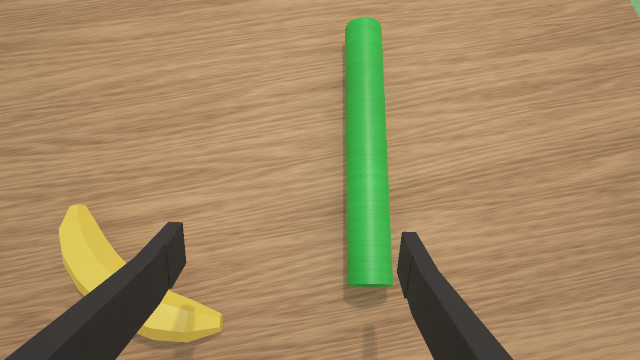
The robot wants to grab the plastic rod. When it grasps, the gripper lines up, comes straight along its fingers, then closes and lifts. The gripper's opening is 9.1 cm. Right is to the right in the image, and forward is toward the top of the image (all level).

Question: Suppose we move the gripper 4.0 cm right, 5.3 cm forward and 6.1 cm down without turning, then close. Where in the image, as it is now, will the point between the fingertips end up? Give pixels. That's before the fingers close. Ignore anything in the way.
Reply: [363, 177]

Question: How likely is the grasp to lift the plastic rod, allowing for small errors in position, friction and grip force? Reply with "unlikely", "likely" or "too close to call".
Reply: likely
